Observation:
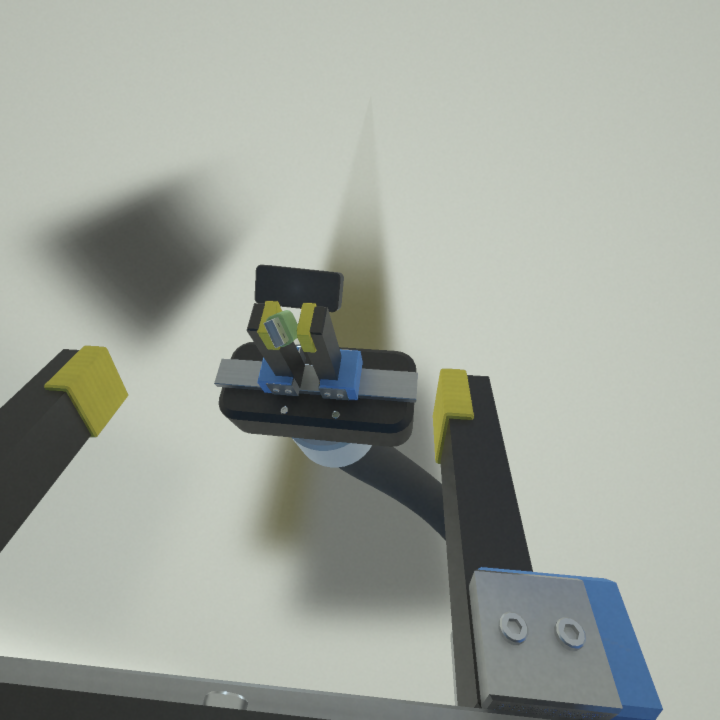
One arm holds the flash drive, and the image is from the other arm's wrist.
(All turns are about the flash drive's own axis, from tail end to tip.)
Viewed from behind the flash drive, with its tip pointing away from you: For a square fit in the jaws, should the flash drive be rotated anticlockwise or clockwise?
anticlockwise

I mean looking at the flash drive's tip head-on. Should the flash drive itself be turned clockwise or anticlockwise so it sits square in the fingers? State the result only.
clockwise

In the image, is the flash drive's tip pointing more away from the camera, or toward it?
toward

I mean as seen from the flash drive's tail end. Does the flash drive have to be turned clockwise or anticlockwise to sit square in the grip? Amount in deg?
anticlockwise, 26.0 degrees

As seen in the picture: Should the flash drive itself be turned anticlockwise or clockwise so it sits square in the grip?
clockwise
